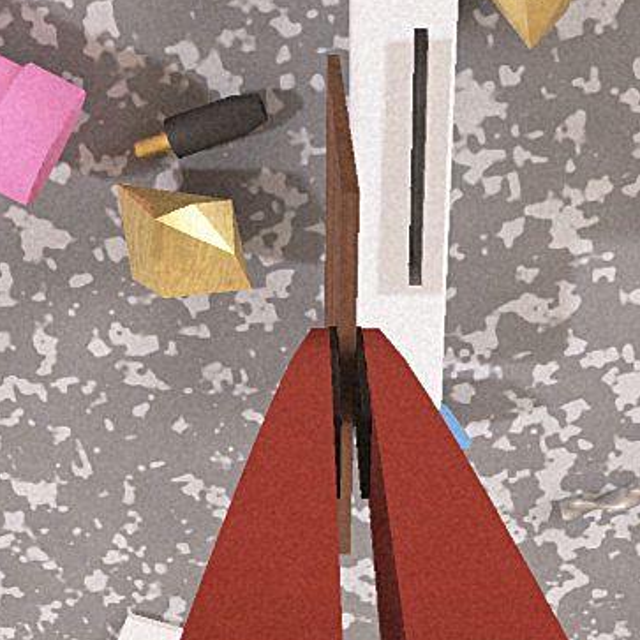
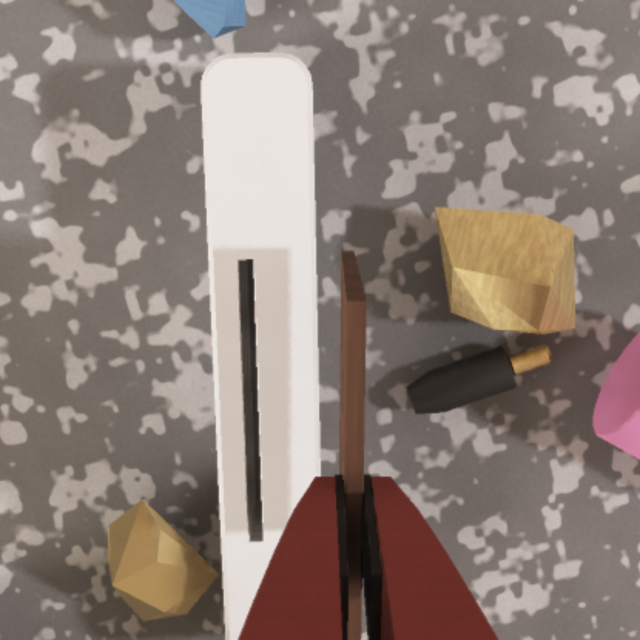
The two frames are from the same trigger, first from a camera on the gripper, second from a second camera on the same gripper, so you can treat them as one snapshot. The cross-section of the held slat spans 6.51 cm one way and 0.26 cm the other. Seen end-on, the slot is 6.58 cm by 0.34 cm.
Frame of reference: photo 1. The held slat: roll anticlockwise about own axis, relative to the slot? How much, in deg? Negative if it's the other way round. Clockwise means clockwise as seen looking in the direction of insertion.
-1
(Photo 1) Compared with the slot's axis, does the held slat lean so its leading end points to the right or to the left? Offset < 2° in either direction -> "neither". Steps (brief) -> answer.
Leading end at (331, 192)
50 mm back along its center line: (338, 283)
If it were straight, that would be at (333, 283)
The difference has a component of 4.6 px to the right
At about 5.23 px/mm, that's 4.6 / 5.23 = 0.9 mm
Its back end leans asin(0.9 / 50) = 1° that way, so its leading end points to the left
=> neither
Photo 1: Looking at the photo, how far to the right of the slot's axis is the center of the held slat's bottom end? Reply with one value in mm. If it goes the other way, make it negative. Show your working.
Leading end at (331, 192), slot at (417, 164)
Gap along the axis ≈ 11.4 mm
Pushed straight in, it lands at (330, 176)
Its miss has a component of 87.9 px to the left
Scale that way ≈ 4.08 px/mm
Offset = 87.9 / 4.08 = 21.5 mm
=> -21.5
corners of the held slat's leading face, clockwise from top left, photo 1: (327, 54), (338, 54), (334, 314), (324, 314)
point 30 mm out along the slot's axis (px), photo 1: (429, 209)
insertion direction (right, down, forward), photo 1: [-0.01, -0.44, 0.90]
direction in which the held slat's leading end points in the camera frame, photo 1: [-0.03, -0.44, 0.90]
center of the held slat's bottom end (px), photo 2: (345, 401)
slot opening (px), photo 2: (251, 405)
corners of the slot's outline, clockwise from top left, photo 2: (238, 259), (253, 259), (263, 541), (248, 541)
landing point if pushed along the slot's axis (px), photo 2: (344, 391)
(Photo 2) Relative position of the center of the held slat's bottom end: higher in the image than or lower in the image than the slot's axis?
higher
